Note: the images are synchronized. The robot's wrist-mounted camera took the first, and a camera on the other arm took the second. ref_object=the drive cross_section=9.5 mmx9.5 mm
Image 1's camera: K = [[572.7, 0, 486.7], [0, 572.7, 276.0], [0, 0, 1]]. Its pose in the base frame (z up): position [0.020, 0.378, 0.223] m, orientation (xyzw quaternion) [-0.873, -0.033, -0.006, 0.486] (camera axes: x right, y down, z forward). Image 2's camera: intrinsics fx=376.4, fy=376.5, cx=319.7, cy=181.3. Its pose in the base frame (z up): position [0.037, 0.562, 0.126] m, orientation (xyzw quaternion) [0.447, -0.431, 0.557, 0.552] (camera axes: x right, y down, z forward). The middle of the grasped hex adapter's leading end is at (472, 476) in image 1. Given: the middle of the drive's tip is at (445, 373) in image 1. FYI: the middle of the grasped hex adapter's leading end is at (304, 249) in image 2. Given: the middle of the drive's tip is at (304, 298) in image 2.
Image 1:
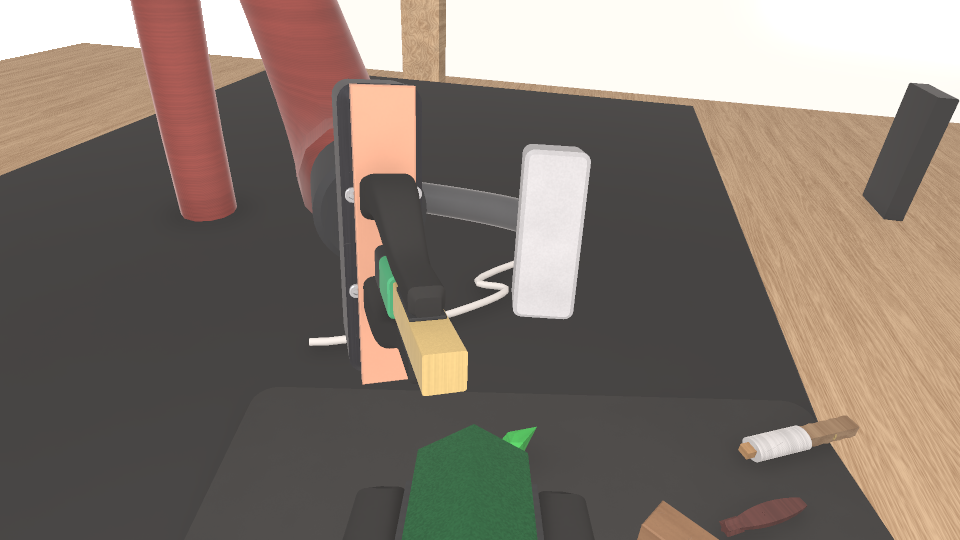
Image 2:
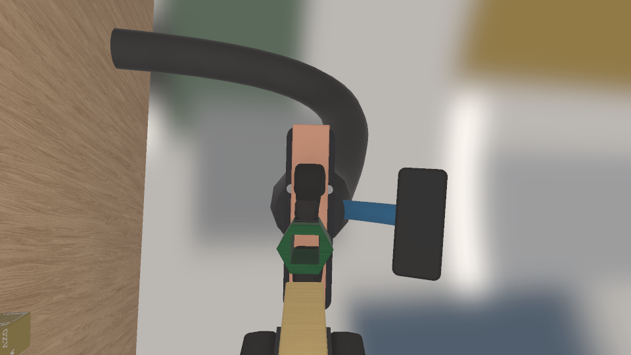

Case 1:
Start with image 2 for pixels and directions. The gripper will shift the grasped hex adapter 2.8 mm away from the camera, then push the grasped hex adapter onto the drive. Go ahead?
Not yet. That move goes the wrong way. Swing the grasped hex adapter's tail end 17 degrees toward the camera, pivoting on its leading end. Move the grasped hex adapter 2.8 mm toward the camera. Then guide it straight on.
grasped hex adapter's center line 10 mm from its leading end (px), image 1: (470, 524)
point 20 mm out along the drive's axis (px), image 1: (471, 431)
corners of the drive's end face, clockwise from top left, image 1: (422, 355), (468, 350), (466, 390), (422, 396)
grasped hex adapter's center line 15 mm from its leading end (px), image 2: (306, 241)
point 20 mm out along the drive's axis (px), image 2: (305, 258)
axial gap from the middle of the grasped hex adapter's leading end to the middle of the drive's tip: 30.9 mm
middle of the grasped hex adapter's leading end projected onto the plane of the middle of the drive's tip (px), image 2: (303, 307)
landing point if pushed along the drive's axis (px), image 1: (431, 375)
